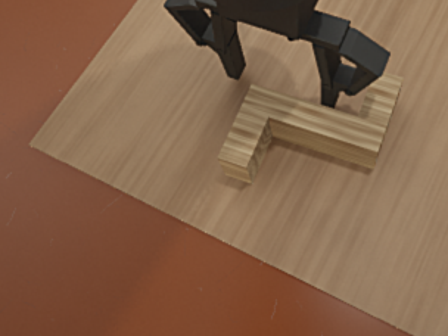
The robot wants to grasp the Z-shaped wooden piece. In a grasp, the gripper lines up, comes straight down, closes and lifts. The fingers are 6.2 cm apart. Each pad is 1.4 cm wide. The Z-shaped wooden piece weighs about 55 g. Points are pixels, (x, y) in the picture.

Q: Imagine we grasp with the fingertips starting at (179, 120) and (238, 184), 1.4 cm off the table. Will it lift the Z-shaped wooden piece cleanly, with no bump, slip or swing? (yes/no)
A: no
